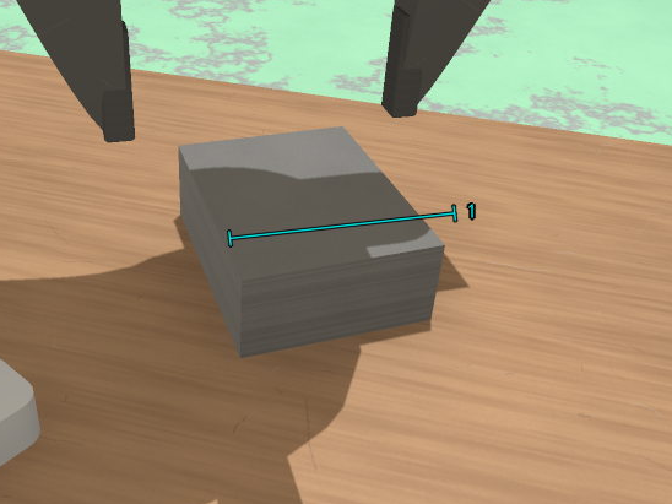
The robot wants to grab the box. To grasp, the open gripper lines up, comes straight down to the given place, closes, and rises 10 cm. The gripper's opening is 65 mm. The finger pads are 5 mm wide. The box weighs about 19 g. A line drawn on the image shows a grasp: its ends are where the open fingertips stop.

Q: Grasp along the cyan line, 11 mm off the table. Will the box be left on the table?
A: Yes.
